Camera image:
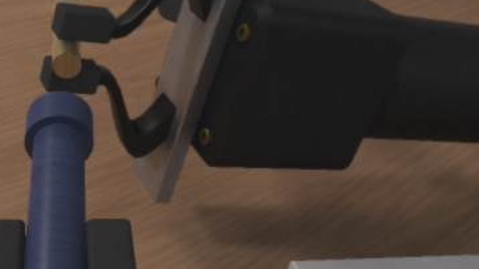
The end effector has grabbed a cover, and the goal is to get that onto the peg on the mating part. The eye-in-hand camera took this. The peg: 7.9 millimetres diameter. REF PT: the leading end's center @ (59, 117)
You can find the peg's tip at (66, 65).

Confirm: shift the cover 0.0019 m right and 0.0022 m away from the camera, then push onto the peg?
Not yet. Swing the cover's tail end 5.2° towards the camera, pivoting on its leading end. Then make that move, and slide it straight on.
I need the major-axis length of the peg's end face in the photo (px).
29
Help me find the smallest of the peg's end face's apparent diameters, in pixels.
25
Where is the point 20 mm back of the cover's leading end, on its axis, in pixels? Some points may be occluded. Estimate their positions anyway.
(58, 175)
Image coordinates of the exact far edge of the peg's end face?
(66, 78)
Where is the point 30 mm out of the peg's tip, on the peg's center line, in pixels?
(68, 124)
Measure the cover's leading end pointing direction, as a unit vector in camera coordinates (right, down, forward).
[0.01, -0.60, 0.80]
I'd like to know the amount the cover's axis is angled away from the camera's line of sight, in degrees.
37.2
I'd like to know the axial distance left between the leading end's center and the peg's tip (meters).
0.0305
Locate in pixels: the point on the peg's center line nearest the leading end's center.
(68, 125)
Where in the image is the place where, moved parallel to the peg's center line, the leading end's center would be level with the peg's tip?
(59, 58)
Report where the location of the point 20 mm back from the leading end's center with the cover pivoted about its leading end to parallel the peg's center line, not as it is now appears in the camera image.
(60, 168)
